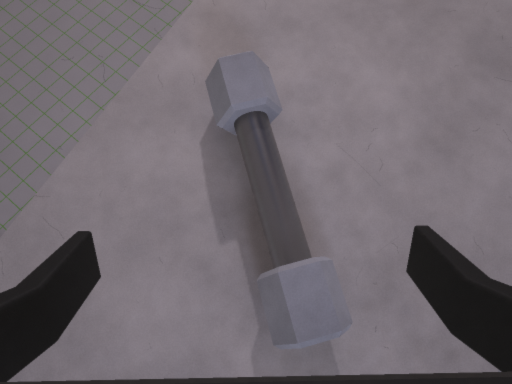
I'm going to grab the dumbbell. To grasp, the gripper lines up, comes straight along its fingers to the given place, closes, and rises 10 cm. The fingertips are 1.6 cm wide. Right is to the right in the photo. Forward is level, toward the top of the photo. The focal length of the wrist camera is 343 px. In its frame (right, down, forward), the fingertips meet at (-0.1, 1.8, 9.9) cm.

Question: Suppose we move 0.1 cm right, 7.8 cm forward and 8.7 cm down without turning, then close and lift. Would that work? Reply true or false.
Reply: false
